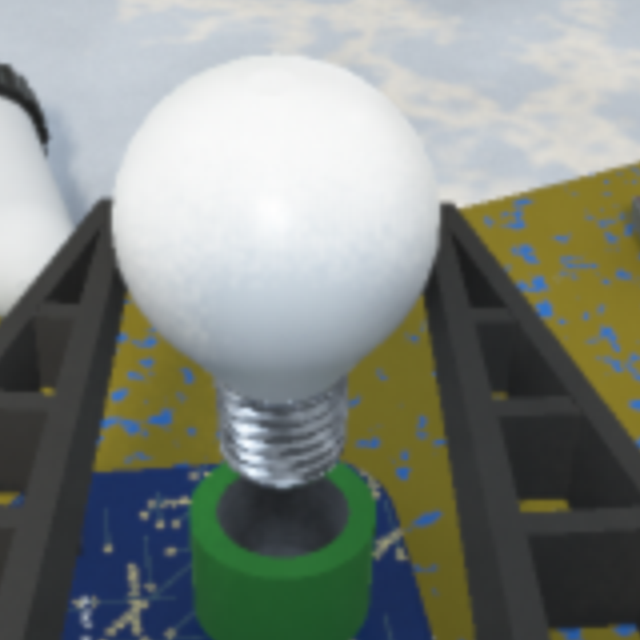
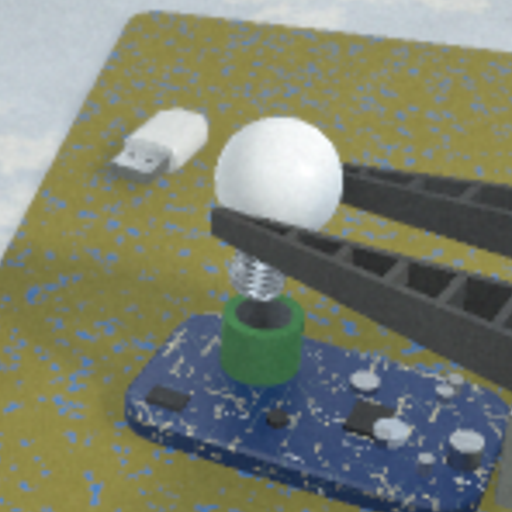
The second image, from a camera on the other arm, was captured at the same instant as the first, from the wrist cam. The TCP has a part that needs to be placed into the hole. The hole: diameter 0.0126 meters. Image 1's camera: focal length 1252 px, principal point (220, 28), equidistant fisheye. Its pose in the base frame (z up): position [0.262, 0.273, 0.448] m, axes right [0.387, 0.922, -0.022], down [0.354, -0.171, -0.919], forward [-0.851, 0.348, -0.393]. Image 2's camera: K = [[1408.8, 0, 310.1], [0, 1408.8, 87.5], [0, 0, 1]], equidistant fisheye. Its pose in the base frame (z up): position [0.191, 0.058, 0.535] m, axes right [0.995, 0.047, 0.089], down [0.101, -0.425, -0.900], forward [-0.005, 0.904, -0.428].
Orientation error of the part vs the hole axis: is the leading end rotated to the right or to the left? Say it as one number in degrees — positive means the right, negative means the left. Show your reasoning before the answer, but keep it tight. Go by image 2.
Leading end at (256, 283)
30 mm back along its center line: (281, 169)
If it were straight, that would be at (266, 161)
The difference has a component of 15.1 px to the right
At about 4.93 px/mm, that's 15.1 / 4.93 = 3.1 mm
Its top leans asin(3.1 / 30) = 6° that way, so its leading end points to the left
=> -6
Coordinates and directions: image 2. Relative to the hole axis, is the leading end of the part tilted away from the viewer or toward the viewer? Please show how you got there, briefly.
Leading end at (256, 283)
30 mm back along its center line: (281, 169)
If it were straight, that would be at (266, 161)
The difference has a component of 5.8 px toward the viewer
At about 2.36 px/mm, that's 5.8 / 2.36 = 2.5 mm
Its top leans asin(2.5 / 30) = 5° that way, so its leading end points away from the viewer
=> away
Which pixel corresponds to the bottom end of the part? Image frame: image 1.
(283, 442)
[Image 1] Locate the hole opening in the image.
(282, 510)
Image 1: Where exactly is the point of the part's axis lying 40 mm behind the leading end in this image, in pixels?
(270, 83)
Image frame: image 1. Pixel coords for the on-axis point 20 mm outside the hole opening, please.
(284, 346)
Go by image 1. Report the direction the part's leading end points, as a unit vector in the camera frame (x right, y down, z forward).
[0.05, 0.86, 0.51]
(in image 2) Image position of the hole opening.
(264, 313)
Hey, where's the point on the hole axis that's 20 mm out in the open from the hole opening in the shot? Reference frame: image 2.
(270, 234)
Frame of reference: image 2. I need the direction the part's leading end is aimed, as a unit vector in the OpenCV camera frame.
[-0.19, 0.85, 0.50]
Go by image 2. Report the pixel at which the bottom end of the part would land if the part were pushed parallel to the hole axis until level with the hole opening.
(254, 309)
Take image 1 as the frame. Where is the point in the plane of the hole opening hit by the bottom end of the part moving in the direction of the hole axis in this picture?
(282, 493)
